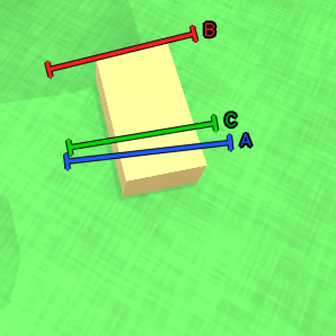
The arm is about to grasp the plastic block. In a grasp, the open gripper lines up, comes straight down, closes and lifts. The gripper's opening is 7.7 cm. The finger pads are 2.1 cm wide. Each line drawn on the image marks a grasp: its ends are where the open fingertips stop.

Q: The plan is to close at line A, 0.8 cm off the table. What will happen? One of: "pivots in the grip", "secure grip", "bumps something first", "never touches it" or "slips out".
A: secure grip
